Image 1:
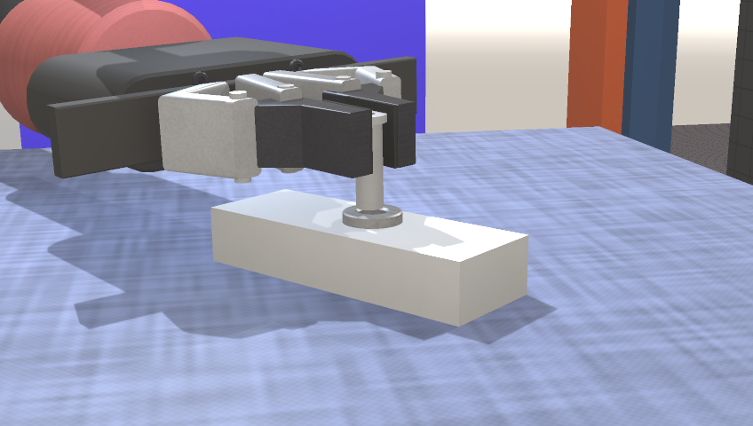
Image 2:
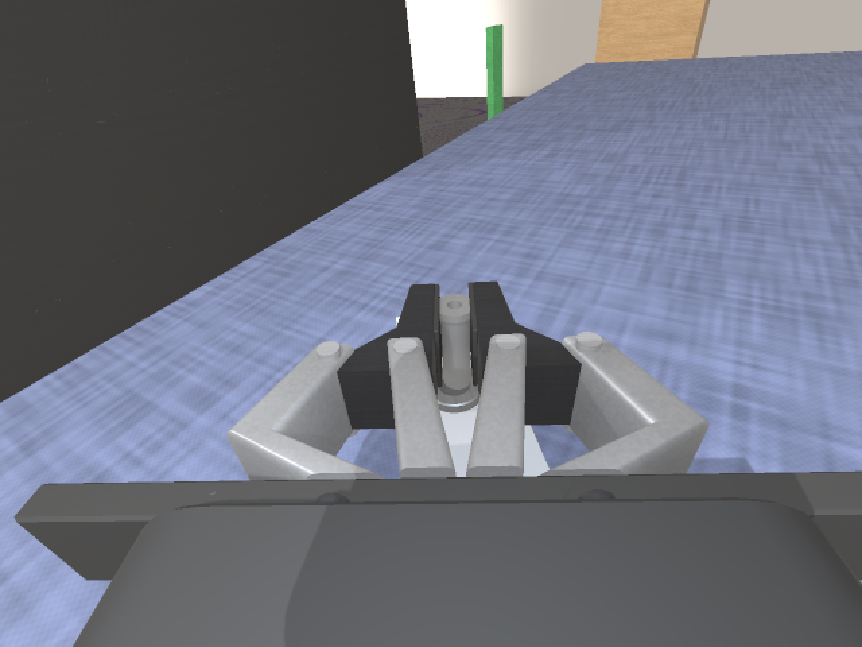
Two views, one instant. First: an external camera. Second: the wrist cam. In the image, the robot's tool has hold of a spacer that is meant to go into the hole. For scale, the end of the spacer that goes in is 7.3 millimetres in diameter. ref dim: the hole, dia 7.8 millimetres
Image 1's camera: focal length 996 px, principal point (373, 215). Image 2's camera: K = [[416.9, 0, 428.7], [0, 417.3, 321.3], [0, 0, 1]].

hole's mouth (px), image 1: (372, 210)
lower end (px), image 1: (369, 206)
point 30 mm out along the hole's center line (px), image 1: (371, 97)
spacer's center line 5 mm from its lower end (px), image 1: (369, 188)
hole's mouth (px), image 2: (454, 383)
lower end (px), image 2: (457, 380)
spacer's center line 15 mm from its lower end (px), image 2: (455, 337)
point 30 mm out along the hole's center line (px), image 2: (445, 293)
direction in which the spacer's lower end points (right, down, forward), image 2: [0.07, 0.81, 0.58]
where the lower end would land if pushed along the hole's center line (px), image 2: (457, 383)
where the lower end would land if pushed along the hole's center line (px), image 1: (369, 210)
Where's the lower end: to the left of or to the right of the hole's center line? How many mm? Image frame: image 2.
right, 1 mm
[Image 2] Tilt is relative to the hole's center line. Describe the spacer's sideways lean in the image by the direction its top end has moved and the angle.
Right, 2°
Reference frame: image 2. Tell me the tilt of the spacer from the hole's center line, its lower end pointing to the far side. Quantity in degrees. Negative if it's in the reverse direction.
-2
